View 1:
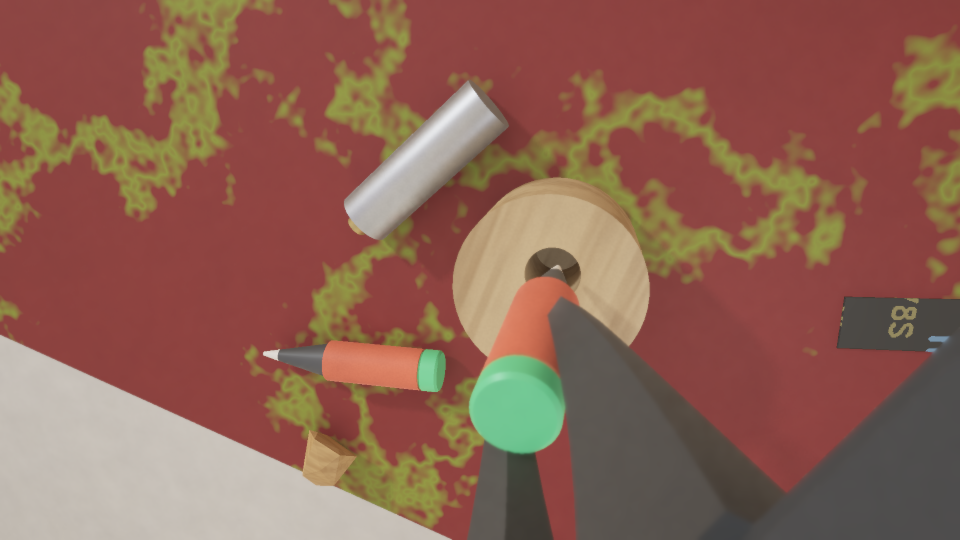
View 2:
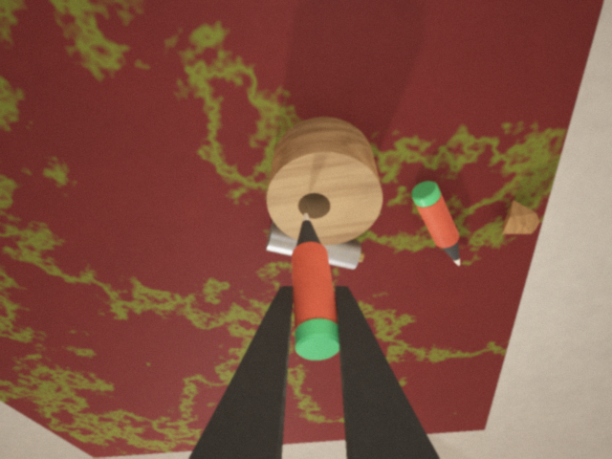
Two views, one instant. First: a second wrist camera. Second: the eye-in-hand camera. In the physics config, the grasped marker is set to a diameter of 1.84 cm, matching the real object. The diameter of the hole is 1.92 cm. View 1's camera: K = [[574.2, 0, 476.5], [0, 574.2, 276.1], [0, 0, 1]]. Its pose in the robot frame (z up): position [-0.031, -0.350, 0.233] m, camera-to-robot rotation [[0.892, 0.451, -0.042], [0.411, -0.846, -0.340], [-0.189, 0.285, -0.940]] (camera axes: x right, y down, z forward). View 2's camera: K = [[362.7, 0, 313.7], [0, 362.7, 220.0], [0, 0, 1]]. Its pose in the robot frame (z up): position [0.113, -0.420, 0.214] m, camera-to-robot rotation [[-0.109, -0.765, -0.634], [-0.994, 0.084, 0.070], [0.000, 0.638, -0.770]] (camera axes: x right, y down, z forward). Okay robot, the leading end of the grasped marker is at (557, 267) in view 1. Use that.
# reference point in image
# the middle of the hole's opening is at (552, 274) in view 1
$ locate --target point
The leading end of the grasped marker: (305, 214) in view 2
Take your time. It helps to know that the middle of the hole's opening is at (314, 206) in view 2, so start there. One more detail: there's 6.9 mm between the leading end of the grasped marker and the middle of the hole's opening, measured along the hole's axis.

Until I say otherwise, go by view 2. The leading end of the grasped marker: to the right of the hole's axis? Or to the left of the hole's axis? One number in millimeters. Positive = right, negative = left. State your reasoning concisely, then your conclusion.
Leading end at (305, 214), hole at (314, 206)
Gap along the axis ≈ 6.9 mm
Pushed straight in, it lands at (305, 207)
Its miss has a component of 8.3 px left
Scale that way ≈ 1.7 px/mm
Offset = 8.3 / 1.7 = 4.9 mm
So: -4.9
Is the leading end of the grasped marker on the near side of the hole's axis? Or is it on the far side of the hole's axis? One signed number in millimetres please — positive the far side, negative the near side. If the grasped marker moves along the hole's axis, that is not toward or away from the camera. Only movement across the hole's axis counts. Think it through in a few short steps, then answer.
View 2: leading end at (305, 214), hole at (314, 206)
View 1: leading end at (557, 267), hole at (552, 274)
Let g be the gap along the axis, d the offset away from view 2's camera, and s the offset to the right in view 2
s ≈ -4.9 mm
In view 2 it looks 4.7 mm out along the axis: 0.61 g + 0.79 d + 0.02 s = 4.7
In view 1 it looks 1.2 mm across the axis (right is positive): -0.93 d - 0.37 s = 1.2
Solving: g = 7.0 mm, d = 0.7 mm
So: 0.7
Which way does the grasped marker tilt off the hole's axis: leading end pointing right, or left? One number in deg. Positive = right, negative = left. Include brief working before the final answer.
Leading end at (305, 214)
50 mm back along its center line: (312, 280)
If it were straight, that would be at (303, 280)
The difference has a component of 8.3 px right
At about 2.13 px/mm, that's 8.3 / 2.13 = 3.9 mm
Its rear end leans asin(3.9 / 50) = 4° that way, so its leading end points left
So: -4
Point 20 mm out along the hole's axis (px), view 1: (548, 293)
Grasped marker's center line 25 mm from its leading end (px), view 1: (549, 296)
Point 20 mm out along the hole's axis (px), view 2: (314, 228)
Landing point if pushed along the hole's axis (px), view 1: (558, 262)
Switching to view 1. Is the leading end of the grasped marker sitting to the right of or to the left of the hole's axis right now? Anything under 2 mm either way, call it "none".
none
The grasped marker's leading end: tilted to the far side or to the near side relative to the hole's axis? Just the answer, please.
Near side
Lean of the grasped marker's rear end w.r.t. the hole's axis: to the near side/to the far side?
Far side
